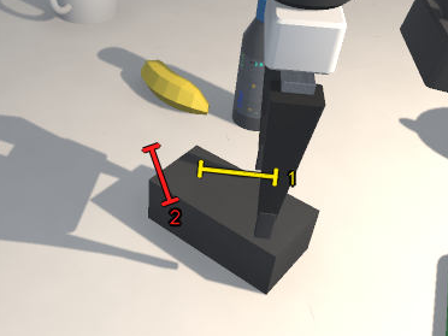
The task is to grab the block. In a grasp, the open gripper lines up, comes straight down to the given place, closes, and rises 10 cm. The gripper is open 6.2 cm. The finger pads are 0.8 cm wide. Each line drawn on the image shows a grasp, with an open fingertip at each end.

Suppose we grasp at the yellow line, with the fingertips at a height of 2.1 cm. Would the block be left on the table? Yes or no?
Yes
